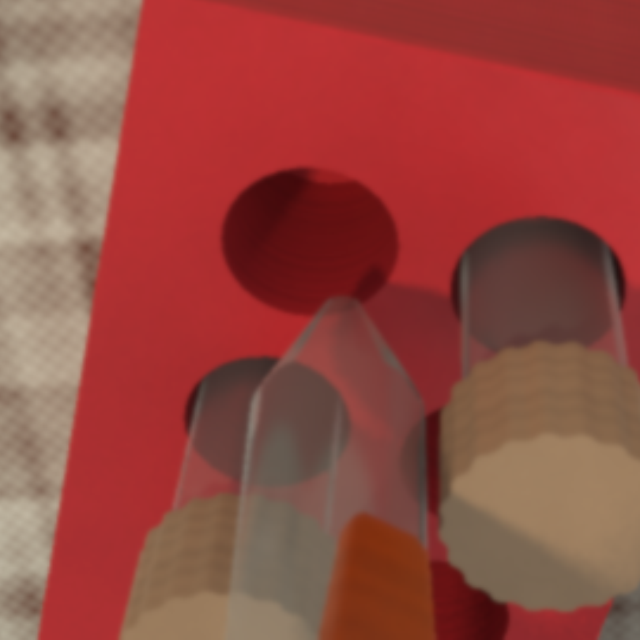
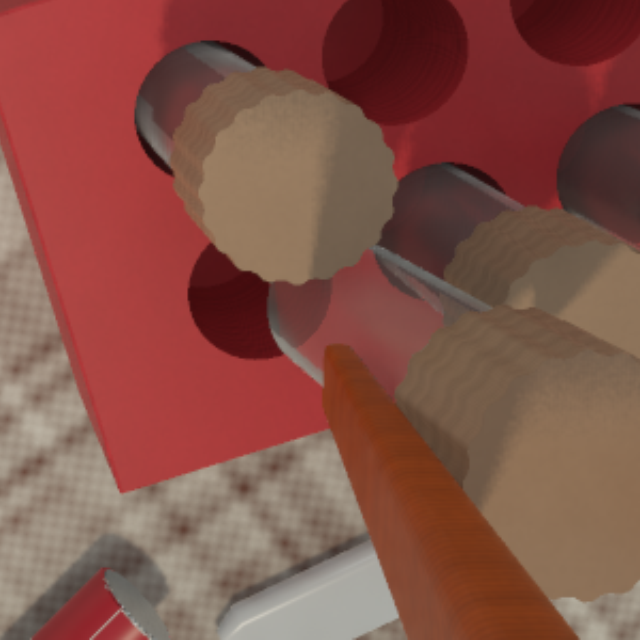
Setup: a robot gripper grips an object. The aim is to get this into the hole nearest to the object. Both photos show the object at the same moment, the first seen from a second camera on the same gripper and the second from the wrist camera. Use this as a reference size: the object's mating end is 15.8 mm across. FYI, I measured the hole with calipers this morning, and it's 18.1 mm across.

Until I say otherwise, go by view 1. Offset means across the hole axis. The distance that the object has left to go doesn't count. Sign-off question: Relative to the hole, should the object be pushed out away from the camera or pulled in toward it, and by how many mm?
In toward the camera, 3.0 mm

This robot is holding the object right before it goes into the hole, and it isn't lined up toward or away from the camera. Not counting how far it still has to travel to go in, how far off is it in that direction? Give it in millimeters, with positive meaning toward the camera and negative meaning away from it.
-3.0 mm

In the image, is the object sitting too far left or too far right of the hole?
Right

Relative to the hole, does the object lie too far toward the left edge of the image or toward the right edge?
It lies too far toward the right edge.

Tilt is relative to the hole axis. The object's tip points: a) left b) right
a

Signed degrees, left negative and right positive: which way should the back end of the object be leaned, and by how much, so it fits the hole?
-3°

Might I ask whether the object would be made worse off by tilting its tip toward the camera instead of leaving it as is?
Yes

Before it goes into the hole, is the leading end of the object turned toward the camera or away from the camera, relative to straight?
toward
